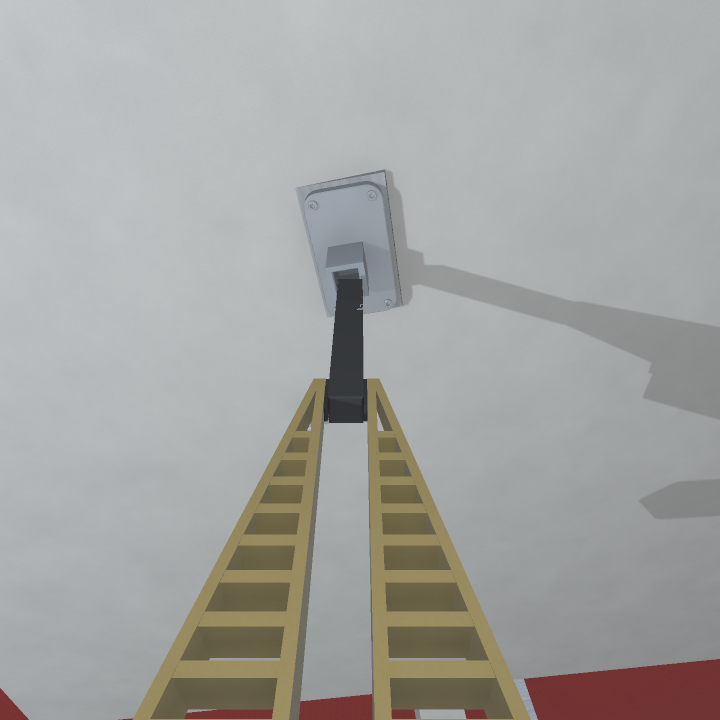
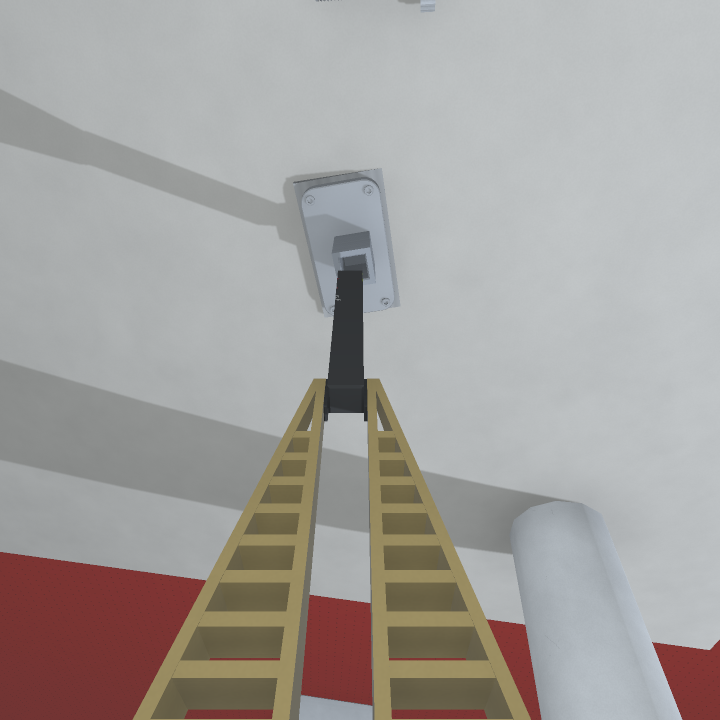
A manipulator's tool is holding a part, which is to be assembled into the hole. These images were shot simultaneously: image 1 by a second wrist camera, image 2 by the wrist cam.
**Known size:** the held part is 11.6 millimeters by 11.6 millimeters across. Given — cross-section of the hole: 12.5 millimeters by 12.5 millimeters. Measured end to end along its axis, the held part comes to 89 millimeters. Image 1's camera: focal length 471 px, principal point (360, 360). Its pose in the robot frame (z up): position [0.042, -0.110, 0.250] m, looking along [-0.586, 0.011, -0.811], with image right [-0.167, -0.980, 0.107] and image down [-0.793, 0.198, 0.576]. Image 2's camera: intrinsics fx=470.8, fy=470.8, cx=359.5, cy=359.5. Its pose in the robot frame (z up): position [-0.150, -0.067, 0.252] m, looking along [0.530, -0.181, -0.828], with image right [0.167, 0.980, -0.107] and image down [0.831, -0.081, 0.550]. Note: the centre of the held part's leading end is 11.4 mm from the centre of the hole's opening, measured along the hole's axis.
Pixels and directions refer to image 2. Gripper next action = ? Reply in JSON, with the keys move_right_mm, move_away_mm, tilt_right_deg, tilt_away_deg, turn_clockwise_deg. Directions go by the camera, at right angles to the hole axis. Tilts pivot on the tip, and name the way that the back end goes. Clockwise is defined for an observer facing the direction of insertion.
{"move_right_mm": 1.4, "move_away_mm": -1.9, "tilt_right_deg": -1, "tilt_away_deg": -2, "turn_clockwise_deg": -10}
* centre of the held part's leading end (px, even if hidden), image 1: (350, 289)
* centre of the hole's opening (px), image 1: (347, 282)
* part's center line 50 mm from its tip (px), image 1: (348, 345)
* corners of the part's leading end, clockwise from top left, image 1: (339, 279), (361, 279), (361, 299), (340, 299)
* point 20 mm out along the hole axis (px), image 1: (347, 301)
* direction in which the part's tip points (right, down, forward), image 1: [0.00, -0.57, 0.82]
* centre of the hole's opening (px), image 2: (354, 268)
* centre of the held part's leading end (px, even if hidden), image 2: (350, 281)
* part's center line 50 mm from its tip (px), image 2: (348, 336)
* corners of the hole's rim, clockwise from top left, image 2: (339, 258), (364, 254), (368, 278), (344, 282)
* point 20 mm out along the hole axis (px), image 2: (353, 285)
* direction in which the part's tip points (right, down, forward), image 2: [0.00, -0.57, 0.82]
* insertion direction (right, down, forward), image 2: [0.01, -0.54, 0.84]
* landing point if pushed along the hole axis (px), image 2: (351, 272)
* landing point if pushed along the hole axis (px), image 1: (350, 278)
